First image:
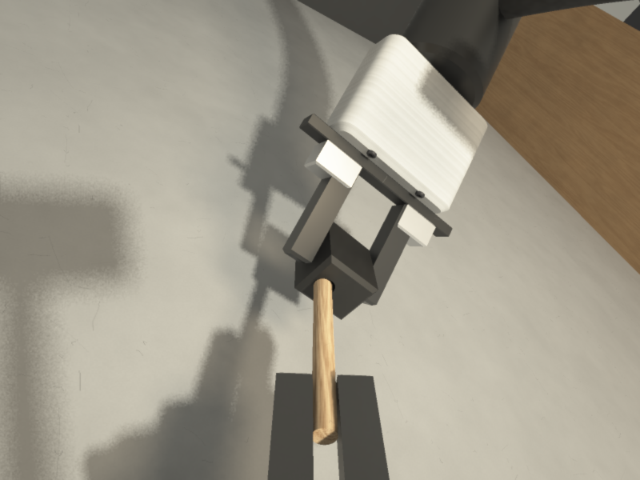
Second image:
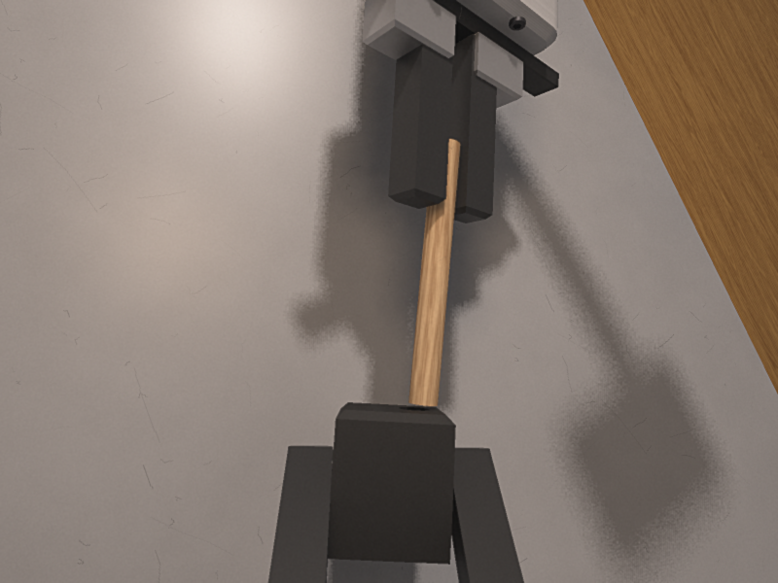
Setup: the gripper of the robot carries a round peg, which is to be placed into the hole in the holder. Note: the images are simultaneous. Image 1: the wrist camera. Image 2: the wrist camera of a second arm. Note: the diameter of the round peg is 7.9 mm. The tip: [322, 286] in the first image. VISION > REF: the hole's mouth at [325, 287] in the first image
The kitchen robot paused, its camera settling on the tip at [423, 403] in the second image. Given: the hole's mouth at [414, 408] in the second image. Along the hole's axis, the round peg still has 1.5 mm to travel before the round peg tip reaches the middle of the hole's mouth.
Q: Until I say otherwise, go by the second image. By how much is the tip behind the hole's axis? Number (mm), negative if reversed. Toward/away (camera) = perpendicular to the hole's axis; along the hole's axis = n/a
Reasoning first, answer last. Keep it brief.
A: The second image: tip at [423, 403], hole at [414, 408]
The first image: tip at [322, 286], hole at [325, 287]
Let g be the gap along the axis, d the offset away from the second image's camera, and s the offset to the right in the second image
s ≈ 2.3 mm
In the second image it looks 1.4 mm out along the axis: 1.0 g + 0.1 d = 1.4
In the first image it looks -1.3 mm across the axis (right is positive): -0.78 d - 0.63 s = -1.3
Solving: g = 1.4 mm, d = -0.2 mm
So: -0.2

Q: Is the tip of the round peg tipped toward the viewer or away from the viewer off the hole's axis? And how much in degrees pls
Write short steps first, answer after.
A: If it were straight, the round peg would be seen about 85° from end-on
It's seen about 85° from end-on
Its tail end leans 85 - 85 = 0°
So: 0 degrees

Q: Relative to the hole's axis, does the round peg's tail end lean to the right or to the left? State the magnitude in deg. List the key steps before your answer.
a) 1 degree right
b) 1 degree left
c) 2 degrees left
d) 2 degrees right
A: Tip at [423, 403]
50 mm back along its center line: [439, 223]
If it were straight, that would be at [431, 223]
The difference has a component of 7.4 px to the right
At about 3.57 px/mm, that's 7.4 / 3.57 = 2.1 mm
Its tail end leans asin(2.1 / 50) = 2° that way, so its tip points to the left
So: d

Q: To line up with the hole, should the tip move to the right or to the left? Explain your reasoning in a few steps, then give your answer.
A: Tip at [423, 403], hole at [414, 408]
Gap along the axis ≈ 1.5 mm
Pushed straight in, it lands at [422, 409]
Its miss has a component of 8.5 px to the right
Scale that way ≈ 3.72 px/mm
Offset = 8.5 / 3.72 = 2.3 mm
So: left
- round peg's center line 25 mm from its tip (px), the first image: [323, 324]
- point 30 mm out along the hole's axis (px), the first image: [328, 336]
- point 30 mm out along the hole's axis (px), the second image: [419, 298]
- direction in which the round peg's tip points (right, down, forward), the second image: [-0.10, 0.99, -0.11]
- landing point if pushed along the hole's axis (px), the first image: [322, 284]
